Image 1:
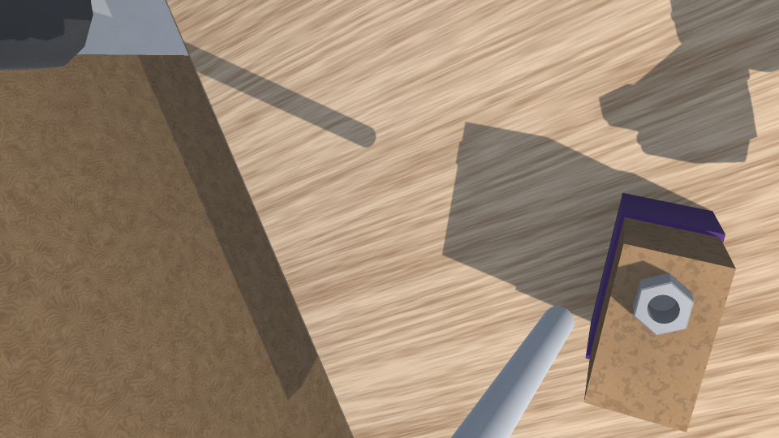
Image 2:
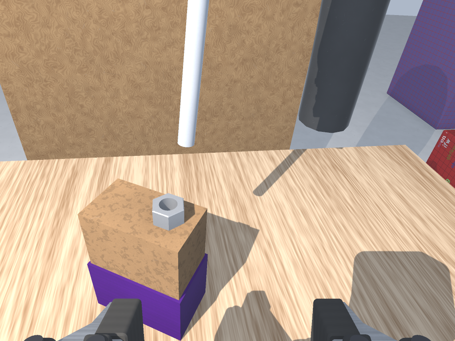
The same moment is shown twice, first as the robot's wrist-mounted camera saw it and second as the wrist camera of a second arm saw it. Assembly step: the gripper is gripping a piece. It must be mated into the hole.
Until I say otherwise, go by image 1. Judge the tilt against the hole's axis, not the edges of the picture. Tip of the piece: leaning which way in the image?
Right

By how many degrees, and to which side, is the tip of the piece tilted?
6° to the right

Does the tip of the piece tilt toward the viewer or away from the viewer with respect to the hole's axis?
Away
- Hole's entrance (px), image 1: (663, 309)
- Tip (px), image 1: (558, 320)
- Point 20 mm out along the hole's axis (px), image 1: (666, 334)
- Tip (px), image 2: (186, 143)
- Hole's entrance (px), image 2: (168, 204)
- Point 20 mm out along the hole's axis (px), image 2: (166, 172)
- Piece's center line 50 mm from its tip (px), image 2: (194, 45)
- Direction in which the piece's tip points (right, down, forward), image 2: [-0.14, 0.84, 0.52]
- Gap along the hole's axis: 0.0182 m
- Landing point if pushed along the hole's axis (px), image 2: (185, 170)
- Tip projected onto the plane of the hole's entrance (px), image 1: (564, 300)

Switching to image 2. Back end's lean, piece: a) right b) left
a

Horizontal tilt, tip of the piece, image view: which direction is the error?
Left
